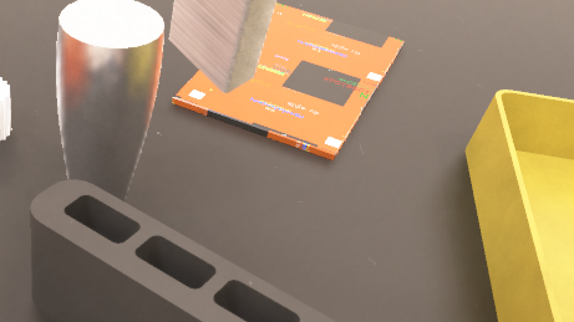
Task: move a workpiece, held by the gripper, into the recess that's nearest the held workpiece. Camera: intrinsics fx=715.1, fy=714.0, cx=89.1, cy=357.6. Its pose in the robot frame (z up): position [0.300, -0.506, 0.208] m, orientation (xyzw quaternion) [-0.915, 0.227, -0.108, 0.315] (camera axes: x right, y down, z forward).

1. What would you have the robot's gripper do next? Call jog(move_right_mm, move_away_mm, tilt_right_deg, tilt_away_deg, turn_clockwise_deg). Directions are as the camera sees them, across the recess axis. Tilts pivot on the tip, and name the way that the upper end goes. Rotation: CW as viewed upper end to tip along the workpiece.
jog(1.4, 3.3, -1, 17, -13)

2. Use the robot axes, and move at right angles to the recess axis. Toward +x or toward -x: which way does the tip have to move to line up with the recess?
+x

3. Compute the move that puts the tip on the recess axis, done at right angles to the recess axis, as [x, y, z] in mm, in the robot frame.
[3.3, 1.6, 0.0]

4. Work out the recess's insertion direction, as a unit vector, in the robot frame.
[0.00, 0.00, -1.00]

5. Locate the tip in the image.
[210, 57]

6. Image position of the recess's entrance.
[175, 261]

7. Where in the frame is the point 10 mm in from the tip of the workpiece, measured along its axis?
[217, 25]

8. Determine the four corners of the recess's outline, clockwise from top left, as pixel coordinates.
[131, 253], [155, 232], [219, 269], [196, 291]

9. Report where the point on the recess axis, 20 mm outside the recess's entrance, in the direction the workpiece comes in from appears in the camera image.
[184, 214]

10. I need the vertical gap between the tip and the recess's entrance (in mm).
73

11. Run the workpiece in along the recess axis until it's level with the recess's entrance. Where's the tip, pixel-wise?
[169, 267]

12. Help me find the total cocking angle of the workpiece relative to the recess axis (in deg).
17
